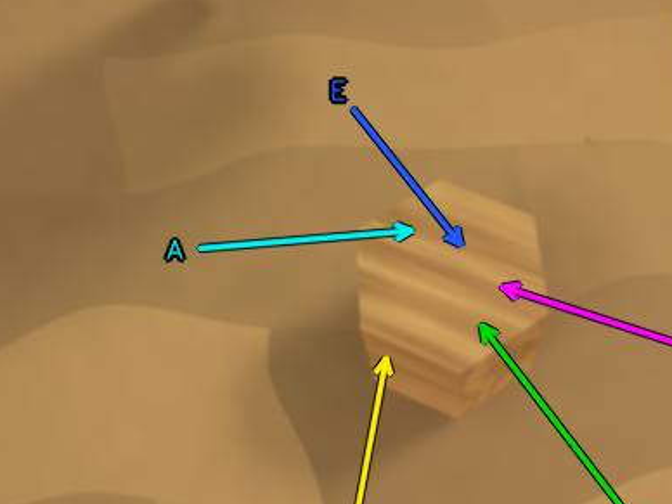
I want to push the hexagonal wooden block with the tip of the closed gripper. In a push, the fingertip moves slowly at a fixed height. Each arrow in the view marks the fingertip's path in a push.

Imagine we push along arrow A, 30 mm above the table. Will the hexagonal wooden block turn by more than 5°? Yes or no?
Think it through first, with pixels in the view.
The push goes from (200, 248) to (411, 230).
In the view, it goes mostly right.
The center of mass is at (449, 304). Projected to the push's height, it's at (449, 285).
The push's line passes above the center of mass.
Pushing right, above the center of mass, turns it clockwise.
Answer: Yes
